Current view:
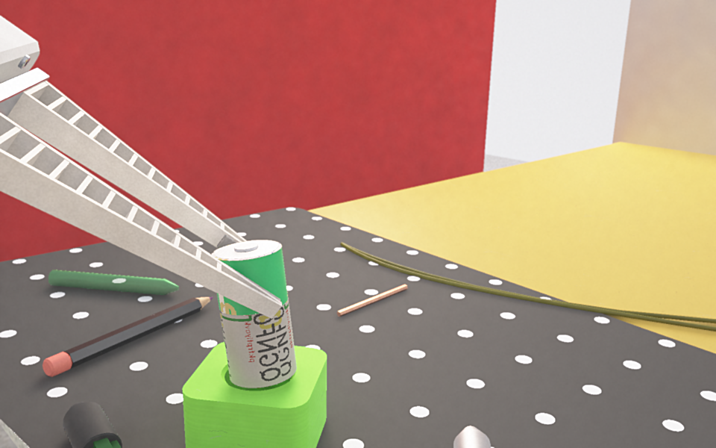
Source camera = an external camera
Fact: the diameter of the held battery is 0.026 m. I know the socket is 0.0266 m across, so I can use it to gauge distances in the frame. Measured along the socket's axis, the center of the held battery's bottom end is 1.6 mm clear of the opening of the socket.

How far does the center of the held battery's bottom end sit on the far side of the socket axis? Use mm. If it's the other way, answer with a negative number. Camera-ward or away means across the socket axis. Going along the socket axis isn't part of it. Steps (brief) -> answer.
Tip at (263, 372), socket at (258, 371)
Gap along the axis ≈ 1.6 mm
Pushed straight in, it lands at (263, 376)
Its miss has a component of 5.3 px toward the camera
Scale that way ≈ 1.26 px/mm
Offset = 5.3 / 1.26 = 4.2 mm
Answer: -4.2
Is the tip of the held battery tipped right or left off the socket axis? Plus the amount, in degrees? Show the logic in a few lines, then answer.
Tip at (263, 372)
50 mm back along its center line: (246, 249)
If it were straight, that would be at (261, 250)
The difference has a component of 14.9 px left
At about 2.74 px/mm, that's 14.9 / 2.74 = 5.4 mm
Its back end leans asin(5.4 / 50) = 6° that way, so its tip points right
Answer: right, 6 degrees
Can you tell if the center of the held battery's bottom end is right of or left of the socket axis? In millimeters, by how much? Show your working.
Tip at (263, 372), socket at (258, 371)
Gap along the axis ≈ 1.6 mm
Pushed straight in, it lands at (263, 376)
Its miss has a component of 5.0 px right
Scale that way ≈ 2.58 px/mm
Offset = 5.0 / 2.58 = 1.9 mm
Answer: right, 1.9 mm
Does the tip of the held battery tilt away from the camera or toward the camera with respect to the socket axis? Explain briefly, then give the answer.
Tip at (263, 372)
50 mm back along its center line: (246, 249)
If it were straight, that would be at (261, 250)
The difference has a component of 2.9 px away from the camera
At about 0.86 px/mm, that's 2.9 / 0.86 = 3.4 mm
Its back end leans asin(3.4 / 50) = 4° that way, so its tip points toward the camera
Answer: toward
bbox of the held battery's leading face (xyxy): [230, 358, 296, 388]
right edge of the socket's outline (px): (292, 369)
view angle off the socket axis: 61 degrees
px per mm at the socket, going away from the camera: 1.2
